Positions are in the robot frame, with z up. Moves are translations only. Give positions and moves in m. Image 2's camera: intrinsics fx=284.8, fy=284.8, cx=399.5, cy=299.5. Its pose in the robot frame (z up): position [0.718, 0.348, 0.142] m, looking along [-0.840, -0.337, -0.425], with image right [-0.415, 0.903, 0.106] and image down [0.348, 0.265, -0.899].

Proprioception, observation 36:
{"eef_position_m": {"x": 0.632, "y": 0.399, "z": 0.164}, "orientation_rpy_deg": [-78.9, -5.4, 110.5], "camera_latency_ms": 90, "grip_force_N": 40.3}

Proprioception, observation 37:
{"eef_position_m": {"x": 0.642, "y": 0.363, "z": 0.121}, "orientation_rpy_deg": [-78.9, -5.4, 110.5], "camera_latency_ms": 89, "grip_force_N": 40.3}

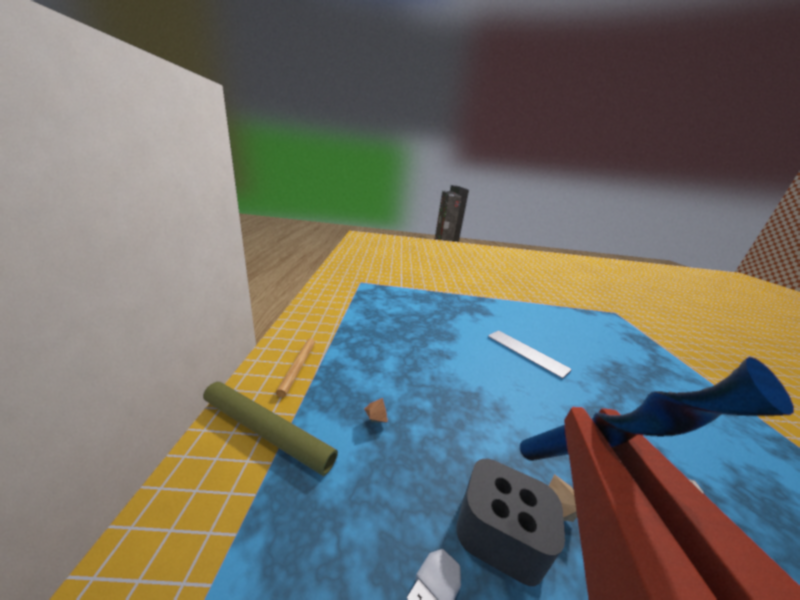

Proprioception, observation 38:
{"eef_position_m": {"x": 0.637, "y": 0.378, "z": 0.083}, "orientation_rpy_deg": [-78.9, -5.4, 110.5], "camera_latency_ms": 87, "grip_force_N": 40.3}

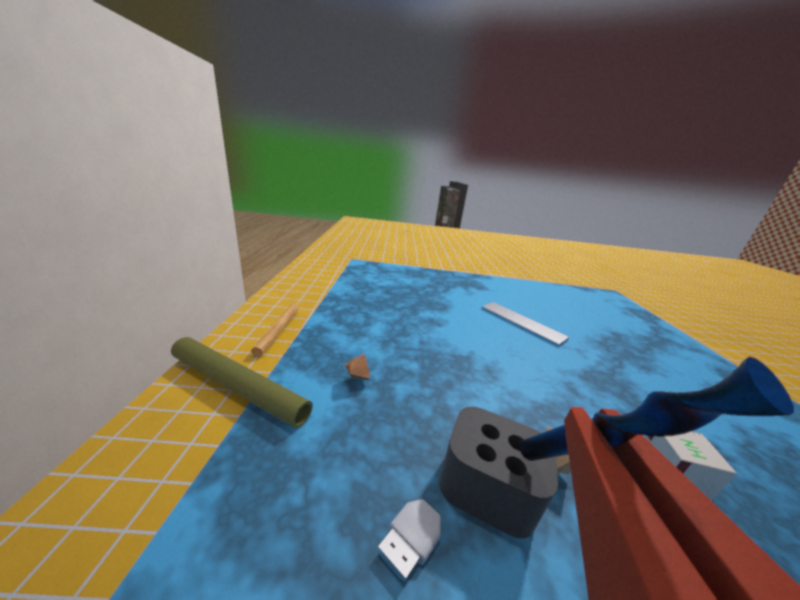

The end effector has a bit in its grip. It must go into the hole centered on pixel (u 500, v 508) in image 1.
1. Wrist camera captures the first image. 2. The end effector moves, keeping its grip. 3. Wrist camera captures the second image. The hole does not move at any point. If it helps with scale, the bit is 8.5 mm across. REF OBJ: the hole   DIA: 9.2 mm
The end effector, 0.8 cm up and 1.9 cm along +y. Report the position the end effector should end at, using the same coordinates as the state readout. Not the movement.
{"x": 0.637, "y": 0.397, "z": 0.091}
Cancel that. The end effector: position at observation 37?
{"x": 0.642, "y": 0.363, "z": 0.121}
